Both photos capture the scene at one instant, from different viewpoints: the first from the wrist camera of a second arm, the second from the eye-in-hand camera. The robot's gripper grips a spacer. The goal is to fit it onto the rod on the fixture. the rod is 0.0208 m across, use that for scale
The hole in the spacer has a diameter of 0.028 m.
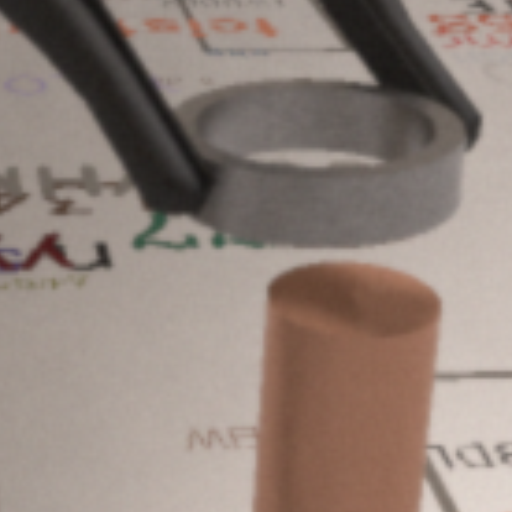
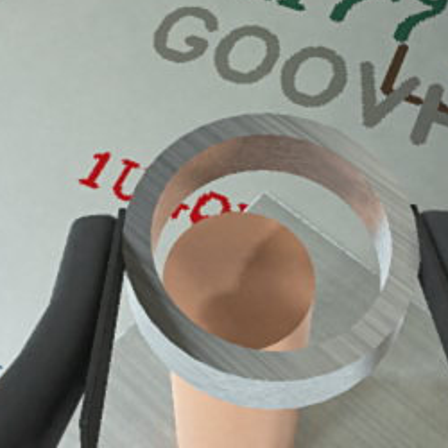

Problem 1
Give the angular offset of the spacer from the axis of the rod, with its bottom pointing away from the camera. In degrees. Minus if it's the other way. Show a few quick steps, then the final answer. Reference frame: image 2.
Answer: Bottom at x=267, y=267
10 mm back along its center line: x=271, y=226
If it were straight, that would be at x=269, y=224
The difference has a component of 1.9 px towards the camera
At about 7.61 px/mm, that's 1.9 / 7.61 = 0.2 mm
Its upper end leans asin(0.2 / 10) = 1° that way, so its bottom points away from the camera
So: 1
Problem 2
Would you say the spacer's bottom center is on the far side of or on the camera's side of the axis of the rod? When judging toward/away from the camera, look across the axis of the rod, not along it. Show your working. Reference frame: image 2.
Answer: Image 2: bottom at x=267, y=267, rod at x=238, y=277
Image 1: bottom at x=312, y=191, rod at x=353, y=297
Let g be the gap along the axis, d the offset away from image 2's camera, and s the offset to the right in image 2
s ≈ 3.6 mm
In image 2 it looks 1.3 mm out along the axis: 0.47 g + 0.88 d - 0.02 s = 1.3
In image 1 it looks 12.0 mm out along the axis: 0.9 g - 0.34 d - 0.25 s = 12.0
Solving: g = 12.4 mm, d = -5.1 mm
So: Camera's side
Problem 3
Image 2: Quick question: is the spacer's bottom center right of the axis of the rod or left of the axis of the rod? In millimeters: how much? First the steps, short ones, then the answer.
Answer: Bottom at x=267, y=267, rod at x=238, y=277
Gap along the axis ≈ 12.4 mm
Pushed straight on, it lands at x=264, y=314
Its miss has a component of 26.9 px right
Scale that way ≈ 7.48 px/mm
Offset = 26.9 / 7.48 = 3.6 mm
So: 3.6 mm right
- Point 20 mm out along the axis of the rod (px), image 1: x=367, y=140
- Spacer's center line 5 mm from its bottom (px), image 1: x=314, y=151
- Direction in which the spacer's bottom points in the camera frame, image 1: [0.00, 0.94, 0.35]
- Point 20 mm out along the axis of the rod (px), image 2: x=240, y=197
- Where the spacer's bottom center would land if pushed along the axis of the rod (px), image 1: x=305, y=286
